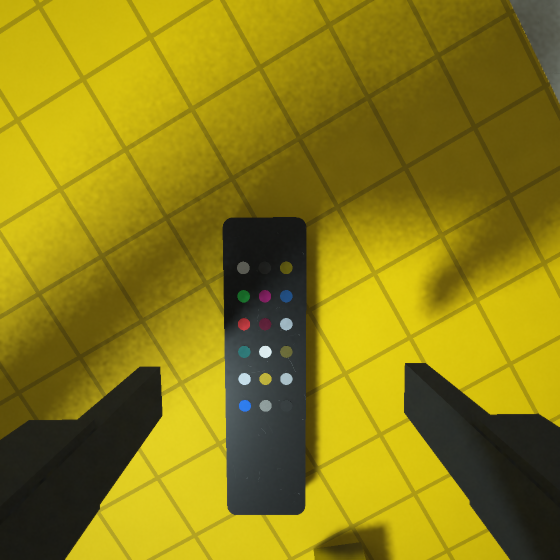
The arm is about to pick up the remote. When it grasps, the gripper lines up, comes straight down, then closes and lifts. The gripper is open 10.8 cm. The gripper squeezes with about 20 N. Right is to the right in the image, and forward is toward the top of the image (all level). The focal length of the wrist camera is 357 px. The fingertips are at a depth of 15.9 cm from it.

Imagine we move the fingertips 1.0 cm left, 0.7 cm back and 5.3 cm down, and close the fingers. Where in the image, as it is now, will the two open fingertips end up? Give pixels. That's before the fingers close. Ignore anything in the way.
(174, 366) and (356, 363)

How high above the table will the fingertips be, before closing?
1.2 cm

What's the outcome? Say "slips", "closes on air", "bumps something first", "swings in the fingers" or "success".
success

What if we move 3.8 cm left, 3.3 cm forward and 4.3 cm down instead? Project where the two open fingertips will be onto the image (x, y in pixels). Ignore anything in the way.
(117, 303) and (311, 300)

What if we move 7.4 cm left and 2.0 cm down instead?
(26, 374) and (241, 372)

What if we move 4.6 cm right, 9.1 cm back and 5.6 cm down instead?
(268, 494) and (441, 492)

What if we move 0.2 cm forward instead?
(161, 387) and (404, 383)

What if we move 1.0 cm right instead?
(184, 390) and (426, 387)

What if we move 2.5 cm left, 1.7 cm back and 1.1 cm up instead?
(94, 442) and (352, 438)

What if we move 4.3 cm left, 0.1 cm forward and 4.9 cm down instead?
(115, 354) and (300, 352)
